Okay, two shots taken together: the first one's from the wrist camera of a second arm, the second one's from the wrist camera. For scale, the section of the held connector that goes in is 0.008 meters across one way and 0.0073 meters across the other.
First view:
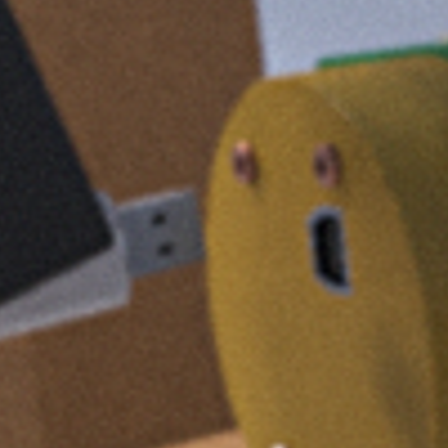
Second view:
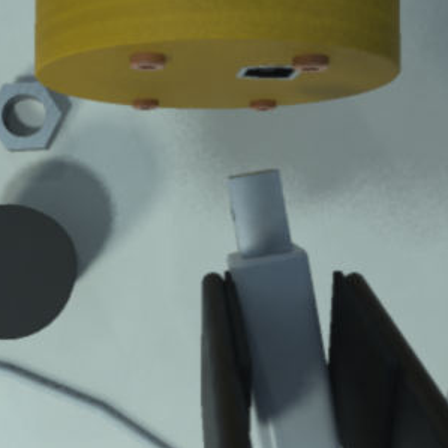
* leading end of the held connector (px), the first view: (185, 225)
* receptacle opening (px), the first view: (328, 250)
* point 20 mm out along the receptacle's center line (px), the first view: (173, 276)
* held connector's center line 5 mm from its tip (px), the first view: (150, 234)
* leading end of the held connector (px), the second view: (250, 172)
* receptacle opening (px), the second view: (269, 72)
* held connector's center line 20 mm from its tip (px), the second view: (273, 305)
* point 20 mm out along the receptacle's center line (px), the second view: (270, 199)
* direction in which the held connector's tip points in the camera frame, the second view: [-0.17, -0.98, -0.02]
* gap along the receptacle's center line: 16.1 mm
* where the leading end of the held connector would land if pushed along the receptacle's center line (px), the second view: (249, 65)
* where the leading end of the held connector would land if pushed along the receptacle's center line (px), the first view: (308, 205)

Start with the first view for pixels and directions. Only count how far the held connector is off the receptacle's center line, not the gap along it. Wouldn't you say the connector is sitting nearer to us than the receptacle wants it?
No

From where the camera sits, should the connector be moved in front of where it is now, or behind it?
in front

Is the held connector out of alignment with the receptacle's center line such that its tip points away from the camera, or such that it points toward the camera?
away

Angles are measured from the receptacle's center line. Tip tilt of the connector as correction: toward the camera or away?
As correction, the tip should be tilted 10° toward the camera.

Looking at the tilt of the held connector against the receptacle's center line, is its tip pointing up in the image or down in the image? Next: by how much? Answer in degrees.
4 degrees up

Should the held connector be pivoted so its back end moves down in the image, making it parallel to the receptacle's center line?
no

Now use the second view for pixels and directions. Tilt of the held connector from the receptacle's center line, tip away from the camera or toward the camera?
toward

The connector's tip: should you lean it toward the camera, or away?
away
